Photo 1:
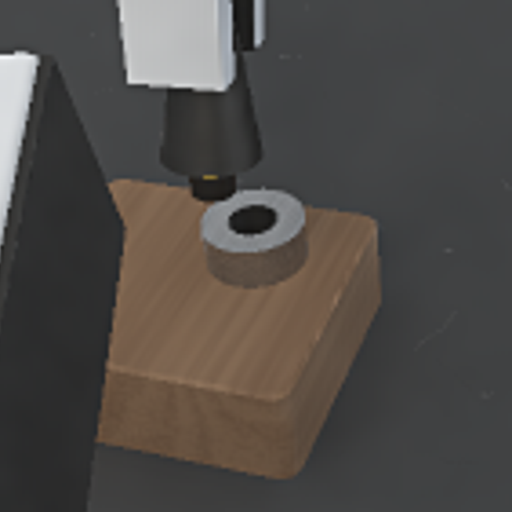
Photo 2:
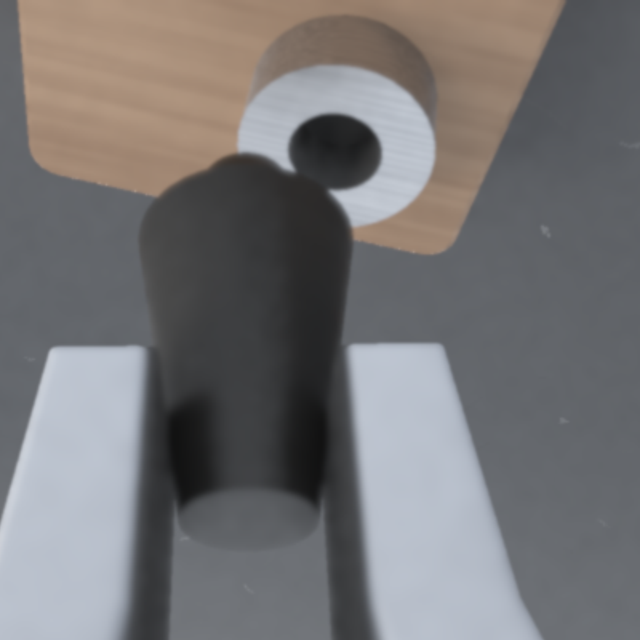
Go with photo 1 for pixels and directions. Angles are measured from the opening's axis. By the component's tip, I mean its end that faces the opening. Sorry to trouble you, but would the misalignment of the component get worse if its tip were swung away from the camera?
No

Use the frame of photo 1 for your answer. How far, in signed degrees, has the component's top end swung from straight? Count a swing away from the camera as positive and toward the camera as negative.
+8°

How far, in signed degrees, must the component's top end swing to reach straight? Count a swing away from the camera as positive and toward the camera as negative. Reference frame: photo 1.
-8°

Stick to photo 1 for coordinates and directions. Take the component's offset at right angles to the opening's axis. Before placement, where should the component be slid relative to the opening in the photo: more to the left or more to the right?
It should be slid more to the right.

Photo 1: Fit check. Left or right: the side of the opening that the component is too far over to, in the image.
Left

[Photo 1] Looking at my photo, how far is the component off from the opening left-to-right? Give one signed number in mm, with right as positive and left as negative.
-6.5 mm

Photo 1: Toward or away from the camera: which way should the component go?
Away from the camera

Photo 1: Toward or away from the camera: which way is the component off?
Toward the camera

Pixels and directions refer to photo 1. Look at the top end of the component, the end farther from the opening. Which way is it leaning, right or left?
Right

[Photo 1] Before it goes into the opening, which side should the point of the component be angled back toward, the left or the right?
It should be angled back toward the right.
